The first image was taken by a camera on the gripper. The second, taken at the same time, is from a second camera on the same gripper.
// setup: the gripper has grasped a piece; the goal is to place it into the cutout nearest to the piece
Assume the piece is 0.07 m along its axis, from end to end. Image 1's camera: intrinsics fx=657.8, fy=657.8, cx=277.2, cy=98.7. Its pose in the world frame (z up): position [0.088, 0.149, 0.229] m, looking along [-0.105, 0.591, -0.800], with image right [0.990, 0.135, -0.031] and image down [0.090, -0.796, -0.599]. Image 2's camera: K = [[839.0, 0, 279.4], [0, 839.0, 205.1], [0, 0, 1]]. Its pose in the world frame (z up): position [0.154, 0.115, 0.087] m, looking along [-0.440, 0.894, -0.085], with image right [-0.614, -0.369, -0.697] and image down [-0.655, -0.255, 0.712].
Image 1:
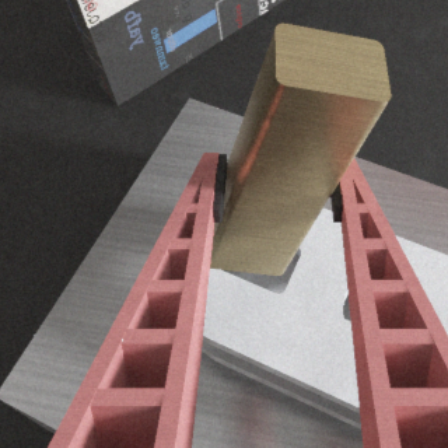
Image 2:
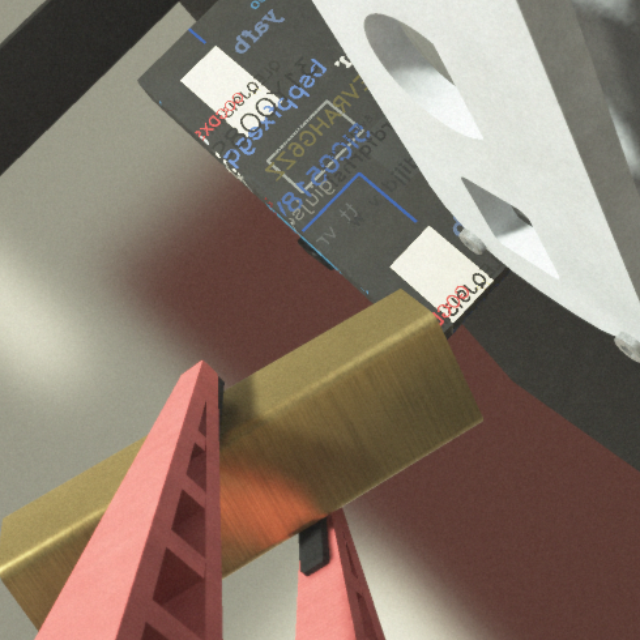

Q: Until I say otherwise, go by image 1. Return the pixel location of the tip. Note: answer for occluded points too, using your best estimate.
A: (245, 245)

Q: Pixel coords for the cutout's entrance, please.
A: (259, 258)

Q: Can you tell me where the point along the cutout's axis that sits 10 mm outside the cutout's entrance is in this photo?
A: (258, 243)

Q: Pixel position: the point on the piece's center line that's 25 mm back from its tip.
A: (269, 194)

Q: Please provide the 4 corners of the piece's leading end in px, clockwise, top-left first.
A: (207, 214), (284, 224), (284, 276), (203, 267)

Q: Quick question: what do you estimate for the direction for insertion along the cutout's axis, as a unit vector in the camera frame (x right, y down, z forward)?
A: [0.03, 0.60, 0.80]

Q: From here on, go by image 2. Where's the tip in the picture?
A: (440, 353)

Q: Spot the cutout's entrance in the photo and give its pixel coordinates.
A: (510, 228)

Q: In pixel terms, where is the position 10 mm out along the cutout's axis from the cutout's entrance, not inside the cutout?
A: (469, 271)

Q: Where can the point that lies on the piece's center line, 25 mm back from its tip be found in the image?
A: (302, 435)

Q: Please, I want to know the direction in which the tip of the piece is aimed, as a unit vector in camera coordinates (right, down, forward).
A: [0.87, -0.48, 0.12]

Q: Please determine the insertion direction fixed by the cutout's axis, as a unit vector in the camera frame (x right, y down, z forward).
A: [0.70, -0.71, 0.09]

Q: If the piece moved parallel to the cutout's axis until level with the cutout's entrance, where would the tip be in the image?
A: (540, 246)

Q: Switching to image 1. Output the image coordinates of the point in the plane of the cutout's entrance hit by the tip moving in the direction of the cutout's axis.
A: (251, 280)

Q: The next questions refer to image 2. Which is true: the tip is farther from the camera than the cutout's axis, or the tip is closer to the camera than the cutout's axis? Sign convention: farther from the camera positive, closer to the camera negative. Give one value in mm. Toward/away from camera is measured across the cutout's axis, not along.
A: -4.2

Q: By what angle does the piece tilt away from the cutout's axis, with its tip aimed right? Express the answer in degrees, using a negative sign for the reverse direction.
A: 16

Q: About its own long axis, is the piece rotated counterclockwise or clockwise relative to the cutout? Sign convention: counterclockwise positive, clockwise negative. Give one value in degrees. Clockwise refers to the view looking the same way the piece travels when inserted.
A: 24

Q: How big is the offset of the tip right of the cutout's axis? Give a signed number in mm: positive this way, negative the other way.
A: 5.4

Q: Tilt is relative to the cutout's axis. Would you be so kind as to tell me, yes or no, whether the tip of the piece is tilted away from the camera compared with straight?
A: Yes

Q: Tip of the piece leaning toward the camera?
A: No

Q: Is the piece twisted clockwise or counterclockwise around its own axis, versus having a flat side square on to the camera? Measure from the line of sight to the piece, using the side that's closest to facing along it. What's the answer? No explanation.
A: clockwise

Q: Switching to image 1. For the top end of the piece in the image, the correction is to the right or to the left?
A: left

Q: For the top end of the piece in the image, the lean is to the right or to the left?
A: right

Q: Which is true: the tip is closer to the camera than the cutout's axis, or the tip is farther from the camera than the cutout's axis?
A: closer

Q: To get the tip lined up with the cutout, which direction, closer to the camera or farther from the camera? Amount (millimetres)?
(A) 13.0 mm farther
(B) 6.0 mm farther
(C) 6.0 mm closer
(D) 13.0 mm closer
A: B
